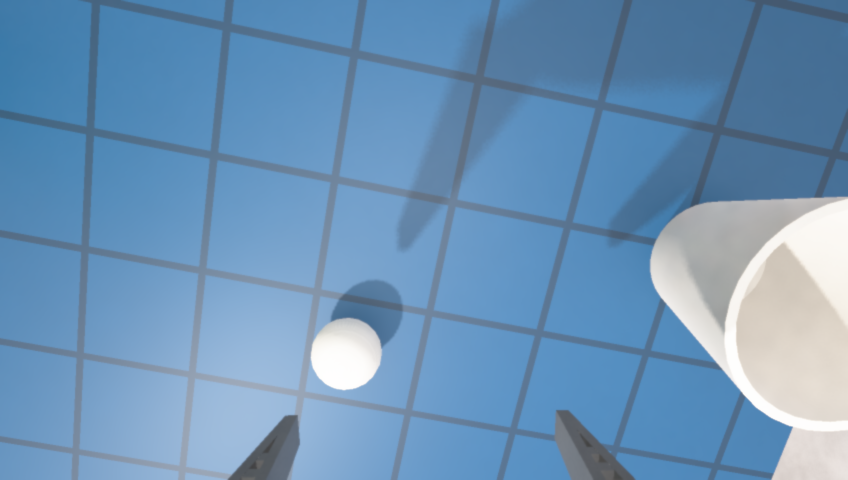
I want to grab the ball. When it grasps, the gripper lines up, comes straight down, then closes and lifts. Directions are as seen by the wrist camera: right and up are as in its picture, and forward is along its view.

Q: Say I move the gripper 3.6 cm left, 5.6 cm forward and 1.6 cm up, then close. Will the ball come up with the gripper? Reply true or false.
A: true
